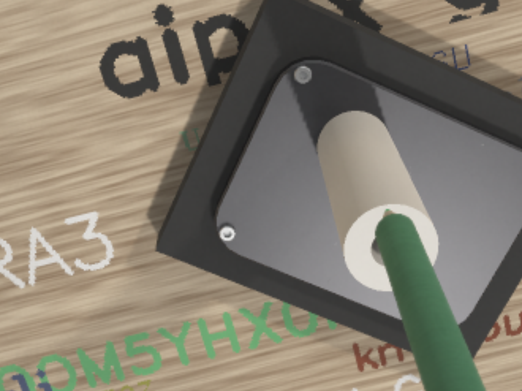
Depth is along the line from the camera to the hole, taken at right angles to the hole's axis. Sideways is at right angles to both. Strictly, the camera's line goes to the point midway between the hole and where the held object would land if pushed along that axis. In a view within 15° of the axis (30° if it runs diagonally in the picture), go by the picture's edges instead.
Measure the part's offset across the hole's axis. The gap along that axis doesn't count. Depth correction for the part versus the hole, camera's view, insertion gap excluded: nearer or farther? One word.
farther
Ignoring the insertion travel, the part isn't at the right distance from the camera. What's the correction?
Move it farther from the camera.
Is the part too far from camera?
No
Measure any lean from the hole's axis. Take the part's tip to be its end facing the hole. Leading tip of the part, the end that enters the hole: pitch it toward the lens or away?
Toward the lens
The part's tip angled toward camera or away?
away
